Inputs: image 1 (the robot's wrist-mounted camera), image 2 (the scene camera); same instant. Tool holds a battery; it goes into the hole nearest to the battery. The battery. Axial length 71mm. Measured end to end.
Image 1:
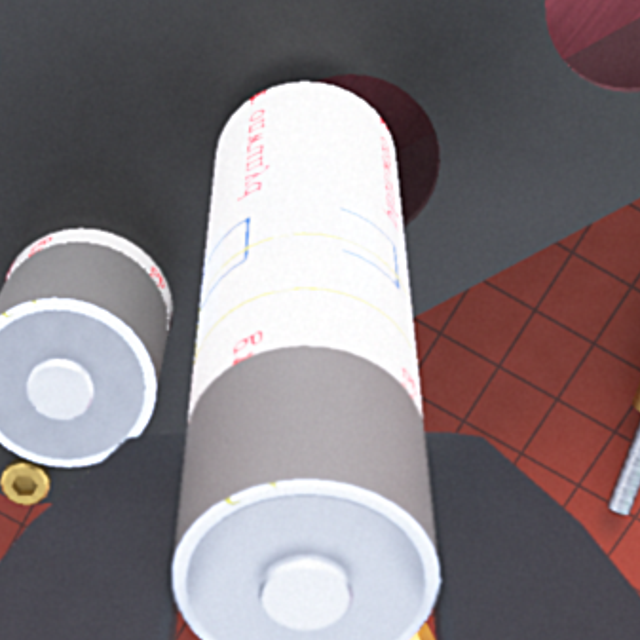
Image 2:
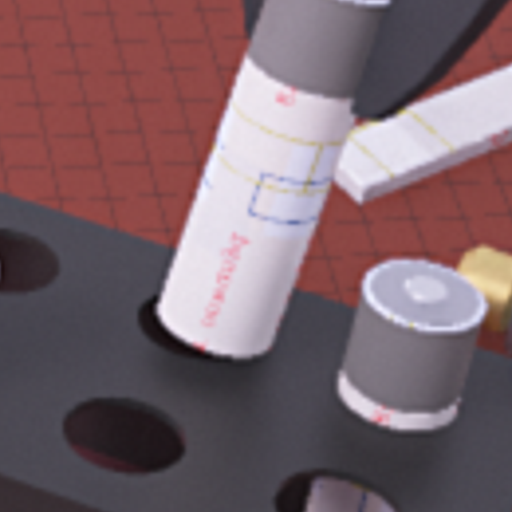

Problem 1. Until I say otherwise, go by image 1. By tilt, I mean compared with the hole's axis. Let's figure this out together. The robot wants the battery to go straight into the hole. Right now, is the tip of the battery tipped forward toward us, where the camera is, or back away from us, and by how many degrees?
Forward toward us, 10.0 degrees.
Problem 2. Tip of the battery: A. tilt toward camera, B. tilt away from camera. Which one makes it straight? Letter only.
B
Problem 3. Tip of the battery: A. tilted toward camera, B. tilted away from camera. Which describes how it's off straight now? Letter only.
A
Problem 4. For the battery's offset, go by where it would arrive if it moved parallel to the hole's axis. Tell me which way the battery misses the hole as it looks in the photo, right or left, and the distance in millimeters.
Left, 5.3 millimeters
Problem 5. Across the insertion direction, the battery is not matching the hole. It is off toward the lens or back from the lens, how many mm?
Toward the lens, 1.3 mm.
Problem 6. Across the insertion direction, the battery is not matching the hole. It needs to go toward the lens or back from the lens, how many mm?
Back from the lens, 1.3 mm.
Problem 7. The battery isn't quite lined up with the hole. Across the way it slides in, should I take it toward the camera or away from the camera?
away
